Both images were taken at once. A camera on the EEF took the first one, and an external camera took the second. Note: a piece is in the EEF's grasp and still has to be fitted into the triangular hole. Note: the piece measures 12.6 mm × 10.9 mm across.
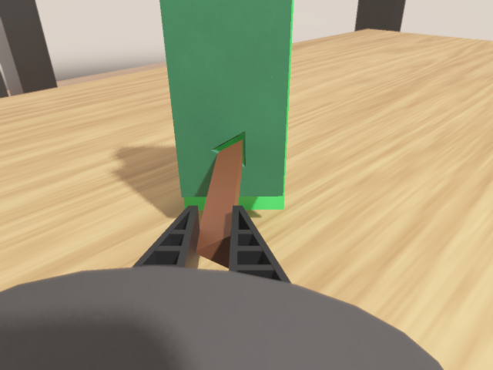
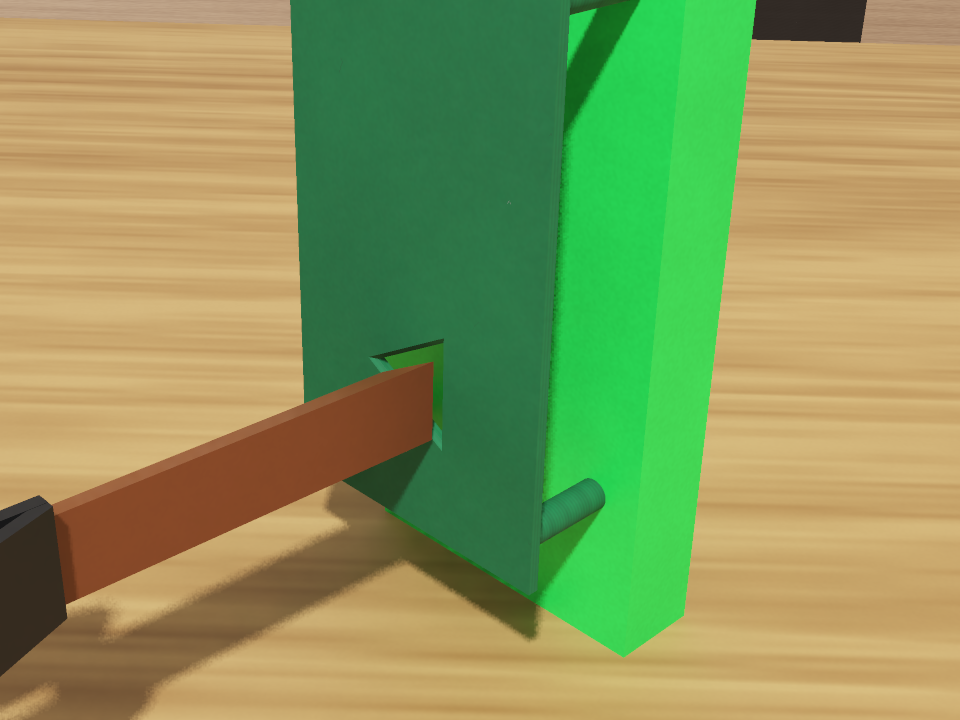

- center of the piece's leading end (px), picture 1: (234,152)
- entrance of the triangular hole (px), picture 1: (233,149)
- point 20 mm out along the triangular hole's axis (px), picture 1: (232,170)
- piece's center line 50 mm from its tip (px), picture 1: (224,216)
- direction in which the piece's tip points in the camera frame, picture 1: [0.04, -0.49, 0.87]
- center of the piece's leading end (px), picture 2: (415,391)
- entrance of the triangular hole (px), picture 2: (417,382)
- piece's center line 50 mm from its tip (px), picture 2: (98,524)
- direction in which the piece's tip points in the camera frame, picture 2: [0.73, -0.30, 0.61]
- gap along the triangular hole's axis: 0.4 mm
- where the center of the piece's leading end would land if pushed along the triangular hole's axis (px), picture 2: (417,390)
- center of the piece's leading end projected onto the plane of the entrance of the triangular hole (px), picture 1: (234,152)
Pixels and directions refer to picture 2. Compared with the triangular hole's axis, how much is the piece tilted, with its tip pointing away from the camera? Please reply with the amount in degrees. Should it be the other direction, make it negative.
-2
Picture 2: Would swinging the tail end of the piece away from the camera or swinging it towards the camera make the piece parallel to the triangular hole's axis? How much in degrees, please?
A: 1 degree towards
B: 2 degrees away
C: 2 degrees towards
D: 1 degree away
C
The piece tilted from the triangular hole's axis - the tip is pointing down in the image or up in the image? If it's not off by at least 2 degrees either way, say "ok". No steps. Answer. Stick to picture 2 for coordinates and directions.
ok
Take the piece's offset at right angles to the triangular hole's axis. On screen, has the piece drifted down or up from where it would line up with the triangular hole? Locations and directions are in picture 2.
Down
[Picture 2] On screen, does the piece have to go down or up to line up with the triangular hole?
Up
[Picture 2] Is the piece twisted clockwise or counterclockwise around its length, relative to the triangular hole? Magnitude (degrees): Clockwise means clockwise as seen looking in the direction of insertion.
clockwise, 1 degree
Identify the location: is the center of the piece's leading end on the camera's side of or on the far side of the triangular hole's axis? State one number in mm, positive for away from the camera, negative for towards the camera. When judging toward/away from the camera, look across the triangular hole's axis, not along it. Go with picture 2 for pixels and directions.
0.6
